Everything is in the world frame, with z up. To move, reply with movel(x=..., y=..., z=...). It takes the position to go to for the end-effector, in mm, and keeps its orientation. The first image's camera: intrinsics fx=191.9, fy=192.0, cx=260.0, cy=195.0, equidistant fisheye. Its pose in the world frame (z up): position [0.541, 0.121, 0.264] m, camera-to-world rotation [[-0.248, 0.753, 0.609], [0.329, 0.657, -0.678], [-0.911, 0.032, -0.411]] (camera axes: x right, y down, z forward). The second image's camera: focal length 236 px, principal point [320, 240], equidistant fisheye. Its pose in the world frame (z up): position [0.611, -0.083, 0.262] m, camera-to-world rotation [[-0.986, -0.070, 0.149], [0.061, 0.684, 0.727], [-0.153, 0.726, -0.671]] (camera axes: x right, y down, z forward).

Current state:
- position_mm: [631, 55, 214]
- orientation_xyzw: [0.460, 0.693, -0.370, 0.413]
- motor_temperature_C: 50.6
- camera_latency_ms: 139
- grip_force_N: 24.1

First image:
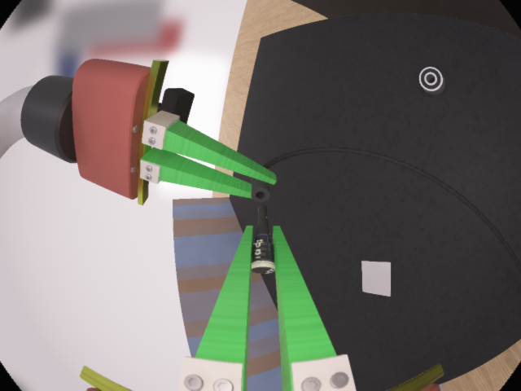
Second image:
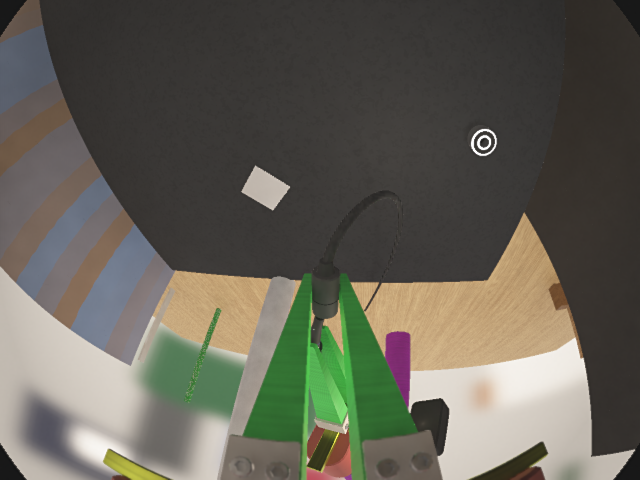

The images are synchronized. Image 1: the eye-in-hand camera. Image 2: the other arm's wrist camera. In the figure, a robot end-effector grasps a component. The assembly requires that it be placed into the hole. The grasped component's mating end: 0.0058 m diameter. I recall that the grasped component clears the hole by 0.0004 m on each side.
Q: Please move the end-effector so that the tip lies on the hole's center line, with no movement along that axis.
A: movel(x=628, y=54, z=216)

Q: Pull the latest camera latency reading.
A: 139 ms

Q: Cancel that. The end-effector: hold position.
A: movel(x=631, y=55, z=214)
